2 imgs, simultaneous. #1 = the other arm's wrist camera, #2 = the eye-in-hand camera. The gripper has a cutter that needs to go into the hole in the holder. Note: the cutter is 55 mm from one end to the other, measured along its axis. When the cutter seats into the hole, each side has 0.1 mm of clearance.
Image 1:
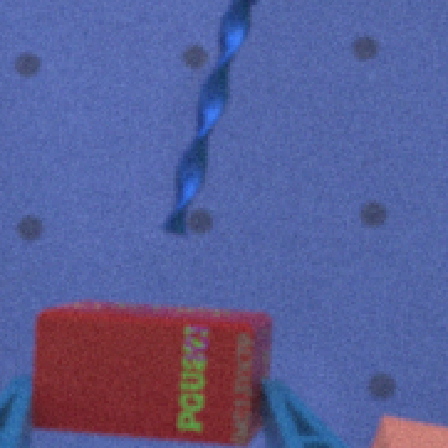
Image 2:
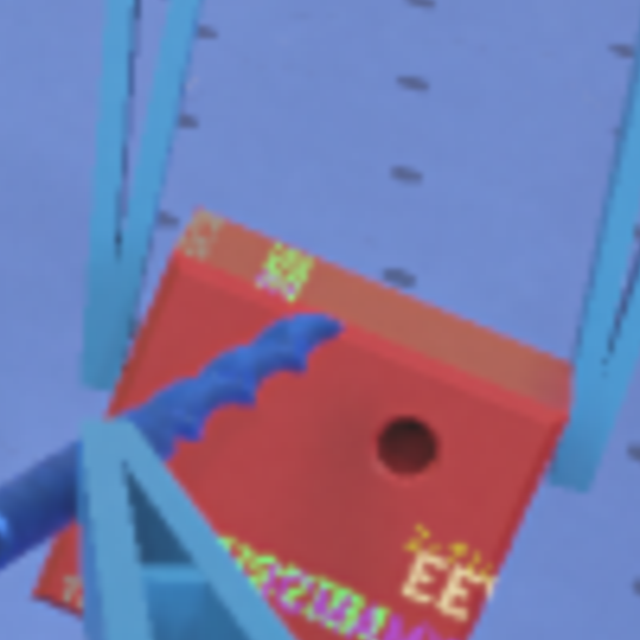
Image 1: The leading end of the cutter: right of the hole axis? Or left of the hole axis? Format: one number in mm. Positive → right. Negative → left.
+7

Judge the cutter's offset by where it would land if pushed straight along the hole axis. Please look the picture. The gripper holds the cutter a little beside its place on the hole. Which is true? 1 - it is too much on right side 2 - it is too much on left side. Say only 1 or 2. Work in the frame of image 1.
1

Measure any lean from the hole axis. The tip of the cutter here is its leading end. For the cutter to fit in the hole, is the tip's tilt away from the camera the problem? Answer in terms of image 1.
No

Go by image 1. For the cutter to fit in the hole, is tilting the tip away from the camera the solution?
Yes

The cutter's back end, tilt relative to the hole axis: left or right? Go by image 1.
right

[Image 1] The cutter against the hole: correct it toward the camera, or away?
away

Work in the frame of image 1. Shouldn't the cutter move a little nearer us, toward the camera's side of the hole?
No
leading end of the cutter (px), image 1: (173, 233)
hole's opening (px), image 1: (113, 310)
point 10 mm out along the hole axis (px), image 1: (117, 236)
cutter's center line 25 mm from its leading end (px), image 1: (230, 42)
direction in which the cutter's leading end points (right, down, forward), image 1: [-0.28, 0.96, 0.07]
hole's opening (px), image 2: (405, 449)
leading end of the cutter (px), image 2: (316, 331)
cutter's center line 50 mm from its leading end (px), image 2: (14, 518)
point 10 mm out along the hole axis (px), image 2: (396, 488)
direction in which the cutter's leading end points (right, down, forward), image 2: [0.42, -0.19, 0.89]
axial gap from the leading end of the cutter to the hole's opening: 11 mm
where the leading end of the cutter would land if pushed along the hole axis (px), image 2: (330, 295)
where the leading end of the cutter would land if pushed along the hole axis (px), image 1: (168, 318)

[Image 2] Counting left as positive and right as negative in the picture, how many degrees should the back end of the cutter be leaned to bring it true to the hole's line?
-14°

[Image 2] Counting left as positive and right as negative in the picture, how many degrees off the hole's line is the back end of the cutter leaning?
14°
